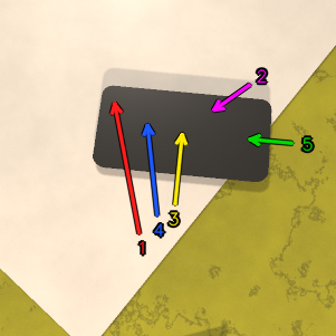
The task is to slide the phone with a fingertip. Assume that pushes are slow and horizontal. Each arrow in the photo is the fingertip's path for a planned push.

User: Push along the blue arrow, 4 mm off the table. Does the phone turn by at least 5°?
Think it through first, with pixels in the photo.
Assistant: The push goes from [157, 215] to [147, 125].
In the photo, it goes mostly up.
The center of mass is at [183, 133].
The push's line passes left of the center of mass.
Pushing up, left of the center of mass, turns it clockwise.
Answer: Yes
